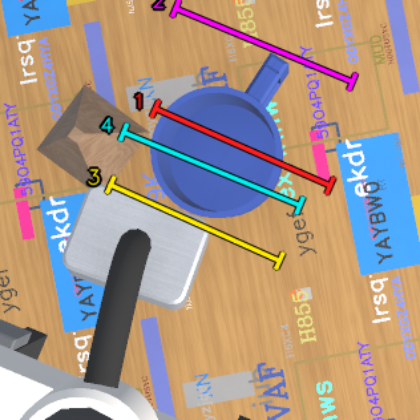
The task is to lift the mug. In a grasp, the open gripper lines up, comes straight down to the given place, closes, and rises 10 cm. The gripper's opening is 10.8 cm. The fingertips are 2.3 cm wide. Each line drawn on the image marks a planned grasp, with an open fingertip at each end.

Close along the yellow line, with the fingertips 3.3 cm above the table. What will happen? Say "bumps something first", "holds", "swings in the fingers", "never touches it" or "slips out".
slips out
